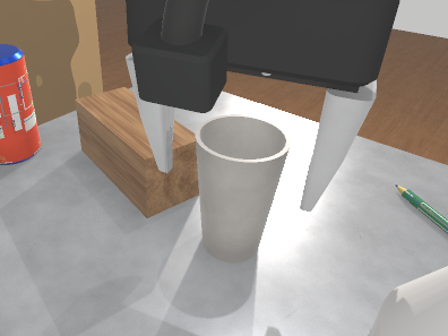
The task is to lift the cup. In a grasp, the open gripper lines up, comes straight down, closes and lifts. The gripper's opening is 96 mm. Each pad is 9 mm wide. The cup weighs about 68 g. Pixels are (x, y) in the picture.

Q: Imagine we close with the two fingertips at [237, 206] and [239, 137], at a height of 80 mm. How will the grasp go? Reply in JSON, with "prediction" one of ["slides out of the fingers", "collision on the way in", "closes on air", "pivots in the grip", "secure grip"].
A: {"prediction": "secure grip"}
